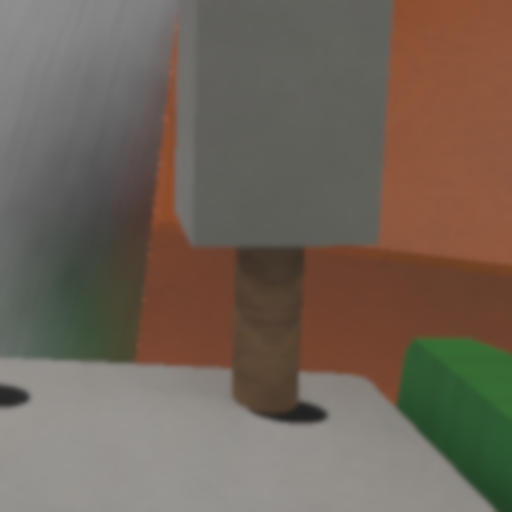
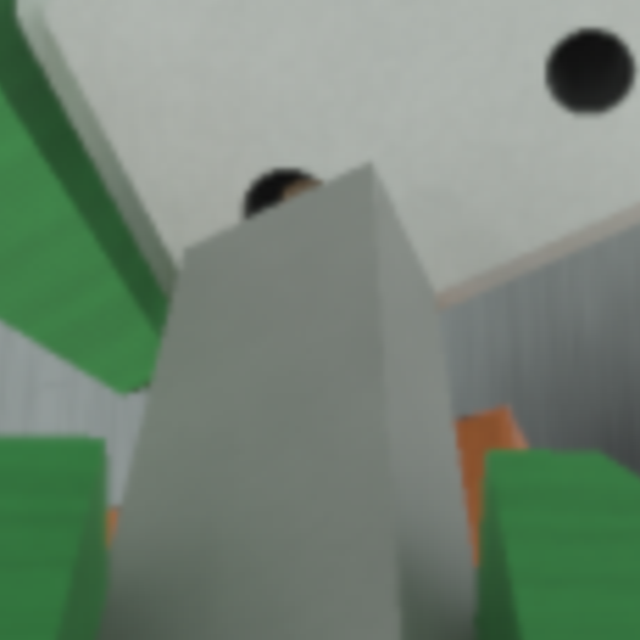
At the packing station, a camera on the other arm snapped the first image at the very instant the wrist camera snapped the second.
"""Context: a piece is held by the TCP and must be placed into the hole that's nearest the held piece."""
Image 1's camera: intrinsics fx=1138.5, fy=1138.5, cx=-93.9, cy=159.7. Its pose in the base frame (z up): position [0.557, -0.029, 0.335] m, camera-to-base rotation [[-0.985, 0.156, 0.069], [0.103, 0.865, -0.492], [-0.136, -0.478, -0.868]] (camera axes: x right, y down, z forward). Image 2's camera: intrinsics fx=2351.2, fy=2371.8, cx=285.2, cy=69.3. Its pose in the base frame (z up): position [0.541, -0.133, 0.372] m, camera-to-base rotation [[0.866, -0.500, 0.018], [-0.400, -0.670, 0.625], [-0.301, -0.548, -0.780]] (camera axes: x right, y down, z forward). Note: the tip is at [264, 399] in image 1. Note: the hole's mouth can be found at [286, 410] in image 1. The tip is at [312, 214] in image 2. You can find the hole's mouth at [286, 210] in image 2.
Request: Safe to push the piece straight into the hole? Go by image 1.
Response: Not yet. Swing the piece's rear end 7° further from the camera, pivoting on its tip. Shift the piece 1.5 mm to the right. Then guide it straight in.
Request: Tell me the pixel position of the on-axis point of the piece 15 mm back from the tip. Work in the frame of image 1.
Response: [272, 190]
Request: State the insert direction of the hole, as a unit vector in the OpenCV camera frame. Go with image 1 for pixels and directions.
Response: [-0.02, 0.99, 0.13]
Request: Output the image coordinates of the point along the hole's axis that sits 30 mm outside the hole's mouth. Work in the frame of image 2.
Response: [276, 434]
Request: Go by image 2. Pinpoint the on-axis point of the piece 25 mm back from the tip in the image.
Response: [306, 336]
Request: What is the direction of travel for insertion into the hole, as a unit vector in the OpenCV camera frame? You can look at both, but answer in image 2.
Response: [0.02, -0.30, 0.95]
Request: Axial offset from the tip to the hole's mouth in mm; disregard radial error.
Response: 0.4 mm
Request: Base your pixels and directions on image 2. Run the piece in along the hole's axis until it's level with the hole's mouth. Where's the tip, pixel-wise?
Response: [312, 212]
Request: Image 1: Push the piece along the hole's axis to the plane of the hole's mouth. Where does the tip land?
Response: [264, 405]
